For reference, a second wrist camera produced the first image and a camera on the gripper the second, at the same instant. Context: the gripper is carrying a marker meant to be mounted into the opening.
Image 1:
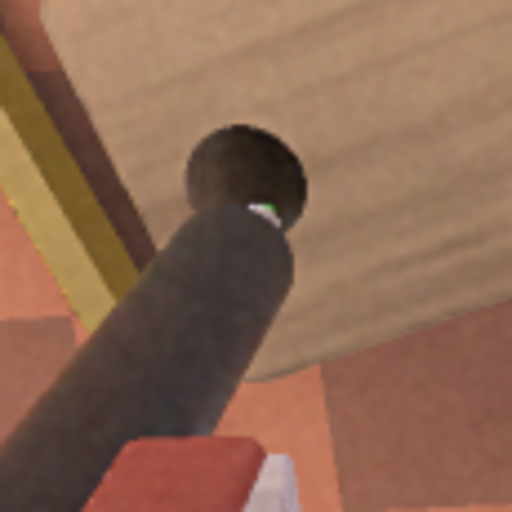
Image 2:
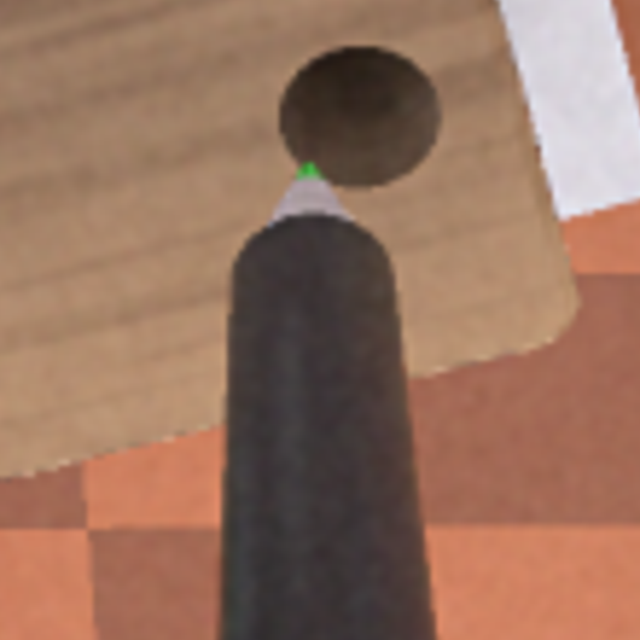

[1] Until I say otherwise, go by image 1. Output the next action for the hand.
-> Shift the marker 4 mm left. Then push it straight in.

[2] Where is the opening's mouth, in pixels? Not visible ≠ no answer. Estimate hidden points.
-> (246, 185)

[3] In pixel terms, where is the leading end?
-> (269, 209)

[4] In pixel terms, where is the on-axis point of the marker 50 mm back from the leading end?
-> (110, 445)

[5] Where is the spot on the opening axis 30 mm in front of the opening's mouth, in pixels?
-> (167, 282)

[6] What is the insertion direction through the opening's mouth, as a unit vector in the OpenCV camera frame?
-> [0.02, -0.41, 0.91]

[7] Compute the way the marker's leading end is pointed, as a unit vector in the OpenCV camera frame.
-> [0.02, -0.44, 0.90]

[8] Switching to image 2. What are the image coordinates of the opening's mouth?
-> (359, 118)

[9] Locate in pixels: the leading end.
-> (308, 170)

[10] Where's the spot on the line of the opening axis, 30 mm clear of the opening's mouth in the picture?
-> (377, 351)

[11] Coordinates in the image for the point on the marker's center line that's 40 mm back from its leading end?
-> (322, 541)

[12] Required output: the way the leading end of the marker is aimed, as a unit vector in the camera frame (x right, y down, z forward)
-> [0.01, -0.35, 0.94]

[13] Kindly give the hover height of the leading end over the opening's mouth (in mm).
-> 8 mm

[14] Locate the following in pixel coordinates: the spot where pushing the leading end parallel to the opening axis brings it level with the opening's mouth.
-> (306, 114)

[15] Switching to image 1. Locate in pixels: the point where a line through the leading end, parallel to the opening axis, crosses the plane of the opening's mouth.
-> (286, 186)

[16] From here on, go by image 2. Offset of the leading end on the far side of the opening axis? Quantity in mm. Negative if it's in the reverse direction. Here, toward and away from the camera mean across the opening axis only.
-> -1

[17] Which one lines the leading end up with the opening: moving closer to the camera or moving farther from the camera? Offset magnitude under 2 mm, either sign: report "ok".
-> ok
